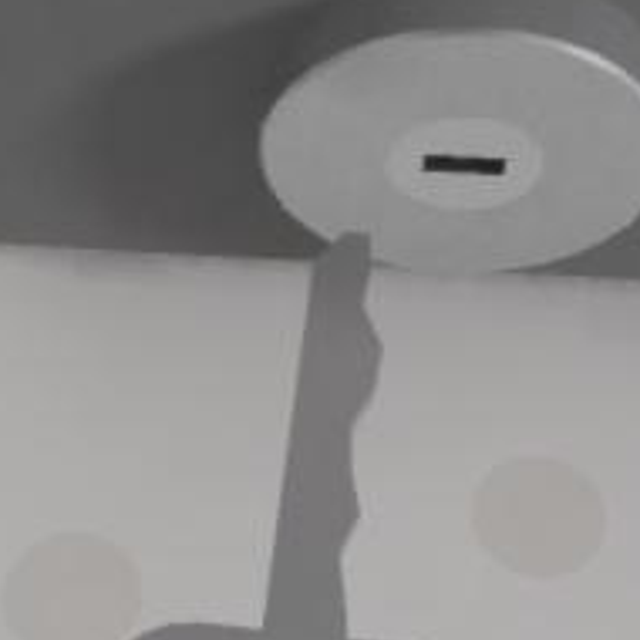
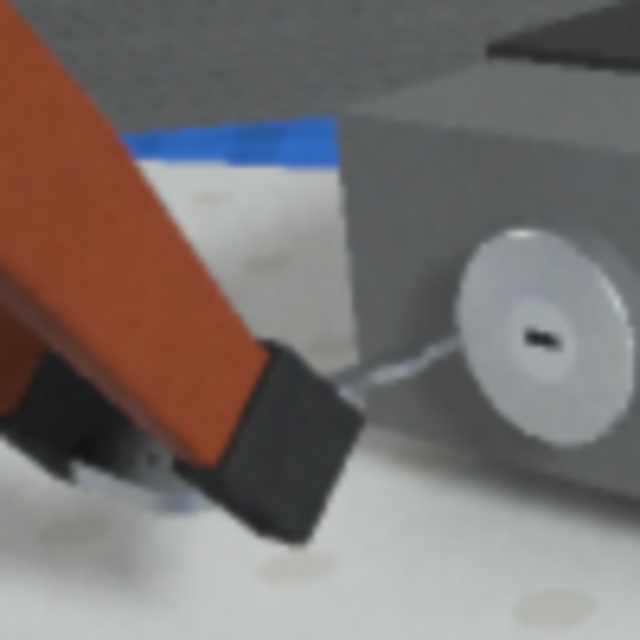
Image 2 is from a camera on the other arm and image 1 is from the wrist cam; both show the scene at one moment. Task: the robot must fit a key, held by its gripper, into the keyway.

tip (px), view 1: [358, 239]
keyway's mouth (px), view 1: [464, 164]
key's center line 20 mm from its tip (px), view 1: [327, 477]
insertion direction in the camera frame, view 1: [0.05, -0.88, 0.47]
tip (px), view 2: [458, 338]
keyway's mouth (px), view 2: [541, 339]
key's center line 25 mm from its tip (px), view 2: [323, 395]
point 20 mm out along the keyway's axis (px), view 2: [447, 386]
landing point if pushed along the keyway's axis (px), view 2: [497, 319]
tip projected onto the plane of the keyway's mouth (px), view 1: [362, 146]
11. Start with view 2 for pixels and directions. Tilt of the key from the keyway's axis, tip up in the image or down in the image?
down
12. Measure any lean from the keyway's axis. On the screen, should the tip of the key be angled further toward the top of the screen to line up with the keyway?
Yes
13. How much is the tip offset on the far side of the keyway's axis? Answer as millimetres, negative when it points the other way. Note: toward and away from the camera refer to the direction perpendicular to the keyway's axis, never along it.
6.2
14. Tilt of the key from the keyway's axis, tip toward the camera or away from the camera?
toward
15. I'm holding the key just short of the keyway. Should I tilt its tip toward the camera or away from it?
Away from the camera.
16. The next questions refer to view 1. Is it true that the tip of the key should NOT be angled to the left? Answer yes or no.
no
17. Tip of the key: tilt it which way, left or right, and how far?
4° to the left
